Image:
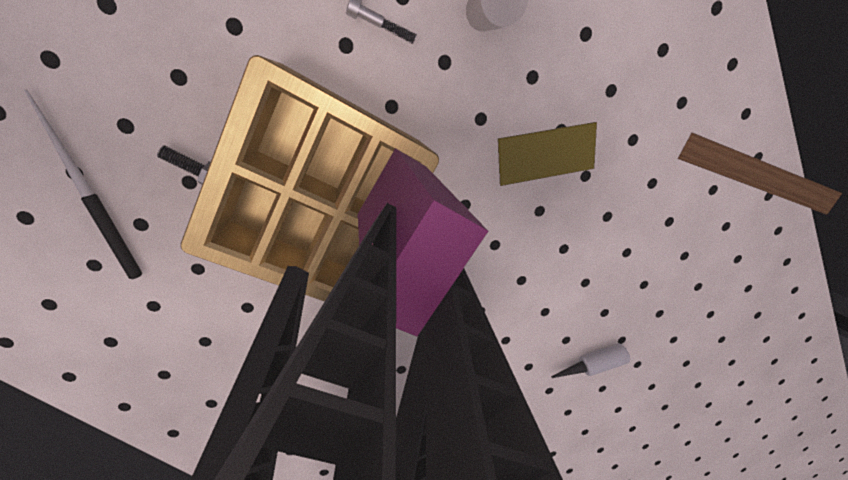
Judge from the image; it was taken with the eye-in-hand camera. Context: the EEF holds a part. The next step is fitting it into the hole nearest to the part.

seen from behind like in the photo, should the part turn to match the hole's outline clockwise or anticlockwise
anticlockwise
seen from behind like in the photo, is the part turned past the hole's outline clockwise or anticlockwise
clockwise
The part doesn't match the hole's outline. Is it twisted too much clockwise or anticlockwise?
clockwise
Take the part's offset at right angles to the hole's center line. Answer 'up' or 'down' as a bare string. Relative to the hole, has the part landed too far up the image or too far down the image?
up
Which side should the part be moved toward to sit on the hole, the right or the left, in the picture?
left
